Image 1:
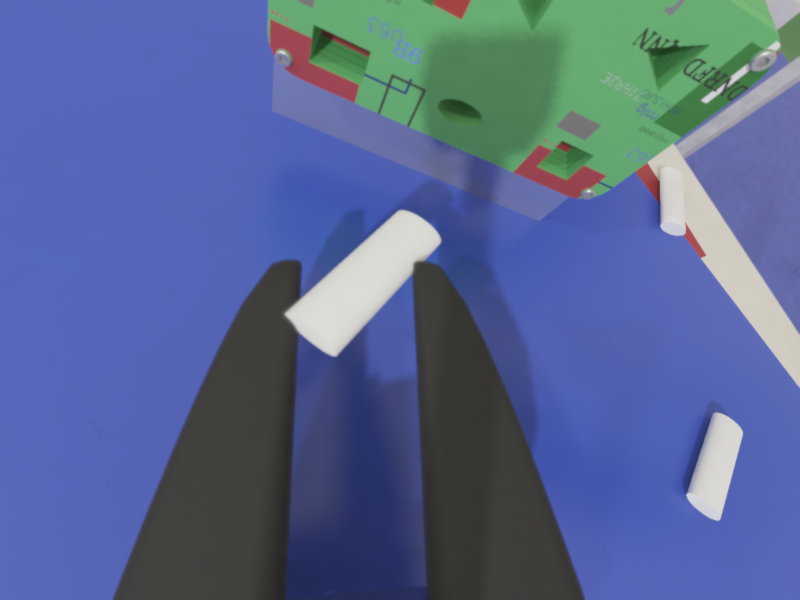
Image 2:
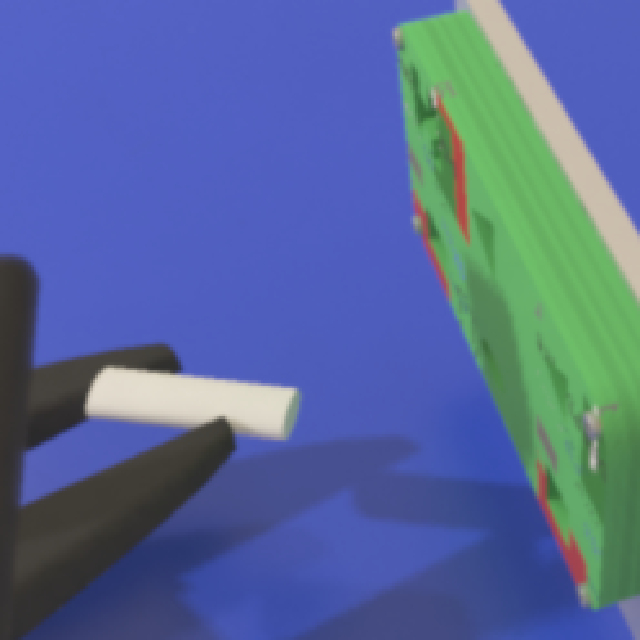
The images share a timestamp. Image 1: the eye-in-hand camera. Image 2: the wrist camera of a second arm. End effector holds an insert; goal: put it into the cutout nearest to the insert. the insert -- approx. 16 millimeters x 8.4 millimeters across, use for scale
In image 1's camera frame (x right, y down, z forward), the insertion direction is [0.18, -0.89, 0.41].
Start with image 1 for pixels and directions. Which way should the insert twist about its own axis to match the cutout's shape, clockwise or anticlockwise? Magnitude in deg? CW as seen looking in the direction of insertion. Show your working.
Across its tip, its midline runs from (396, 213) to (440, 242)
Matched to the cutout, that would run from (398, 209) to (437, 245)
So it's rolled about 13° anticlockwise
So: 13 degrees clockwise
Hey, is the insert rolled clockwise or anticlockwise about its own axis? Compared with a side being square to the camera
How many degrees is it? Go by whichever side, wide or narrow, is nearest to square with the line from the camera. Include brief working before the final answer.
Across its tip, its midline runs from (396, 213) to (440, 242)
Square to the camera, that would run from (399, 208) to (436, 247)
So it's rolled about 19° anticlockwise
So: 19 degrees anticlockwise
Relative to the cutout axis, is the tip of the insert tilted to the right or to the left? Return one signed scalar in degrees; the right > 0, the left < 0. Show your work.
Tip at (418, 227)
30 mm back along its center line: (352, 292)
If it were straight, that would be at (399, 321)
The difference has a component of 49.9 px to the left
At about 3.87 px/mm, that's 49.9 / 3.87 = 12.9 mm
Its rear end leans asin(12.9 / 30) = 25° that way, so its tip points to the right
So: 25
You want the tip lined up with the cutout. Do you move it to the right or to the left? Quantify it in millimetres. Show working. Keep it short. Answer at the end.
Tip at (418, 227), cutout at (460, 113)
Gap along the axis ≈ 47.3 mm
Pushed straight in, it lands at (440, 116)
Its miss has a component of 18.7 px to the left
Scale that way ≈ 2.93 px/mm
Offset = 18.7 / 2.93 = 6.4 mm
So: 6.4 mm right
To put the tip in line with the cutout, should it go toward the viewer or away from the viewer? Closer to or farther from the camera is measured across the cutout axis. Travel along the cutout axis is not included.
Toward
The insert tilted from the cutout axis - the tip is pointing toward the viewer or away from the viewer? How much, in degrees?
11 degrees away
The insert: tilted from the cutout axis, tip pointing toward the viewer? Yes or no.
No
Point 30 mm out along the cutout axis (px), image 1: (448, 180)
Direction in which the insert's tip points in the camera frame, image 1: [0.58, -0.64, 0.50]
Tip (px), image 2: (291, 414)
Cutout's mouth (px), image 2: (492, 364)
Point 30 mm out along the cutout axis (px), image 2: (368, 399)
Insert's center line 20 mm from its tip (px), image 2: (206, 404)
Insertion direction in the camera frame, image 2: [0.94, -0.27, 0.21]
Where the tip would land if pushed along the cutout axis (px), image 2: (485, 360)
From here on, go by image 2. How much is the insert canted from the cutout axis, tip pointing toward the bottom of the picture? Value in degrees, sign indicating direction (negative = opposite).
22
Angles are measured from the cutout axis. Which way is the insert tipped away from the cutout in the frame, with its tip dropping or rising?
dropping
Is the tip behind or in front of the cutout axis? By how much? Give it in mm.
6.7 mm behind
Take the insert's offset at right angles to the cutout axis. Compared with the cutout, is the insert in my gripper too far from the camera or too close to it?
It's too far from the camera.
